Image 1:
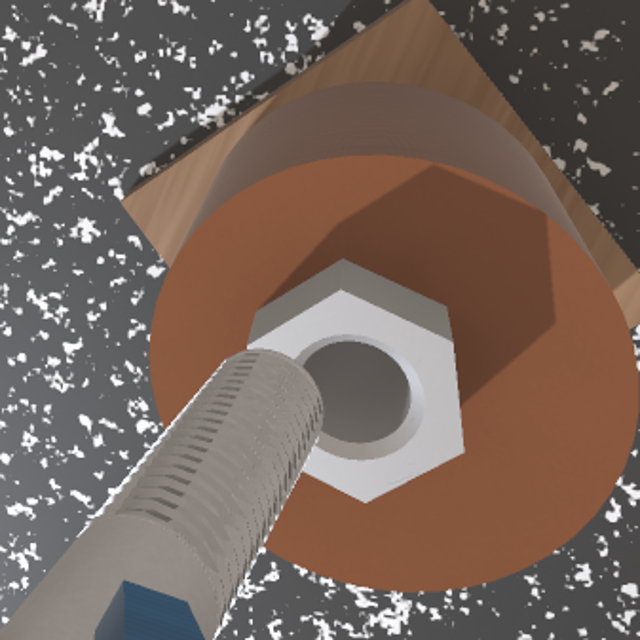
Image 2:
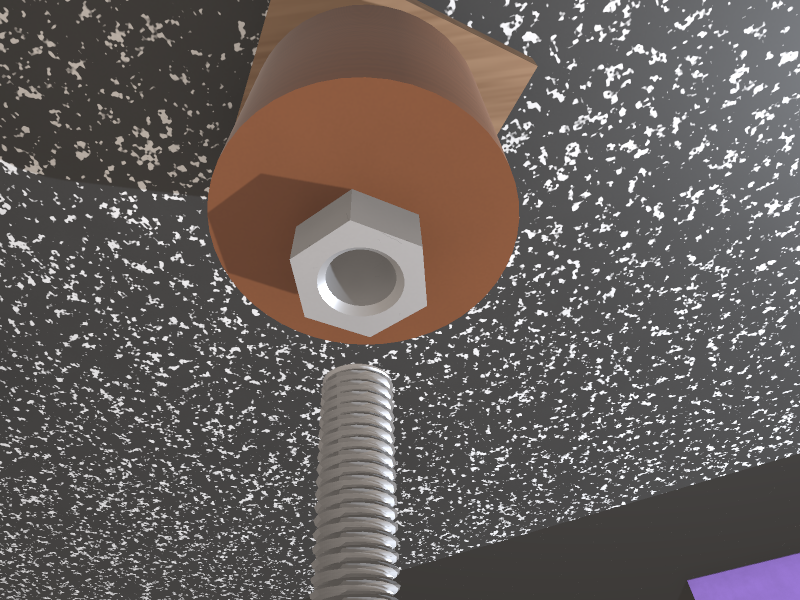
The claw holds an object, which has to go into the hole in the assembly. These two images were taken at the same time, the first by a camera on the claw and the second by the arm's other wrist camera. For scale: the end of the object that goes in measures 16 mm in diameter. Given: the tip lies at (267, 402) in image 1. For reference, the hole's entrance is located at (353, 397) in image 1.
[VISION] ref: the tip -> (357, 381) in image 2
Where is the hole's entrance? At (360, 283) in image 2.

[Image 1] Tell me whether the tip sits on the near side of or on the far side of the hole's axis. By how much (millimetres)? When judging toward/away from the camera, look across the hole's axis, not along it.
6 mm to the near side
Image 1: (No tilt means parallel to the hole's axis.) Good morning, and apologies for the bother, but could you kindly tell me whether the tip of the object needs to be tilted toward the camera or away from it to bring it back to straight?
Toward
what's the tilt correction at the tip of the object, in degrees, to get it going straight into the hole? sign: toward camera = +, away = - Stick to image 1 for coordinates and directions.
+3.7°
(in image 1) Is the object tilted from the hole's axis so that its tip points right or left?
Right
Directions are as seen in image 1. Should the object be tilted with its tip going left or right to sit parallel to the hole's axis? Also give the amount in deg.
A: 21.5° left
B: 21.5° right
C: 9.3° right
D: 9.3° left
D
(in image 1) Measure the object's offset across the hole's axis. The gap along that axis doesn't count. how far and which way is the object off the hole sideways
12 mm left
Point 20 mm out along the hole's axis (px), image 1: (351, 465)
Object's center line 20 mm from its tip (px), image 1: (227, 462)
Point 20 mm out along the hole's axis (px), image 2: (359, 343)
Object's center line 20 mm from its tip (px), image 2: (356, 466)
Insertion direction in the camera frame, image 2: [-0.02, -0.64, 0.77]
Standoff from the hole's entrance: 19 mm
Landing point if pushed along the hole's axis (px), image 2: (359, 325)
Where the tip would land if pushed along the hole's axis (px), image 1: (278, 346)
